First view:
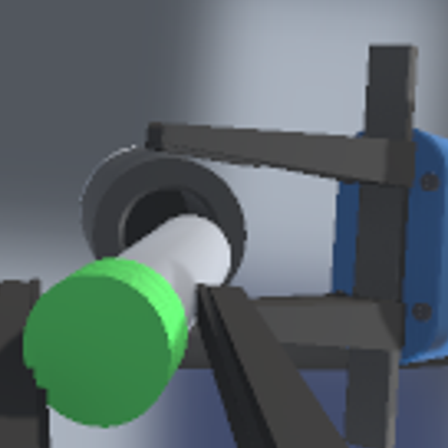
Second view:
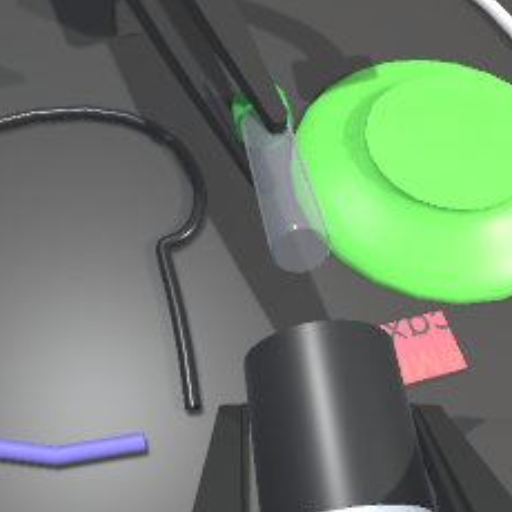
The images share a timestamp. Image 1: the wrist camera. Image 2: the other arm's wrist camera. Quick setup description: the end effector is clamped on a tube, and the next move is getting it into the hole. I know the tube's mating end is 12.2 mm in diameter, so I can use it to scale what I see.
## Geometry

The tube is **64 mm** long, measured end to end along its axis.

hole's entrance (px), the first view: (169, 235)
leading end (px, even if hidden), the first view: (191, 254)
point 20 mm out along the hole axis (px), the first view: (189, 254)
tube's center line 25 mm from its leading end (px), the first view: (163, 282)
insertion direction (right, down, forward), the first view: [-0.01, 0.03, 1.00]
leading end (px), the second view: (301, 250)
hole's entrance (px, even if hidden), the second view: (318, 357)
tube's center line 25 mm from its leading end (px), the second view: (281, 183)
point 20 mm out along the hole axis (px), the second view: (302, 263)
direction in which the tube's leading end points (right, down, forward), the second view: [0.11, 0.57, -0.81]
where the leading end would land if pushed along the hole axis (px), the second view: (320, 357)
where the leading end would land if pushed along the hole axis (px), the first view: (167, 232)

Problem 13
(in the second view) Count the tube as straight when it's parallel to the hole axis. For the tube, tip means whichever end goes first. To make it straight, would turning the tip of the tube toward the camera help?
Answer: No

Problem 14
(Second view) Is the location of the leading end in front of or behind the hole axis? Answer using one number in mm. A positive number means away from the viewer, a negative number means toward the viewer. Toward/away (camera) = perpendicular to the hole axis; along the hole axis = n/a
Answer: 0.4

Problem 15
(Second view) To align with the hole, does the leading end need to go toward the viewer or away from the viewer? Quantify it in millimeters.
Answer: 0.4 mm toward
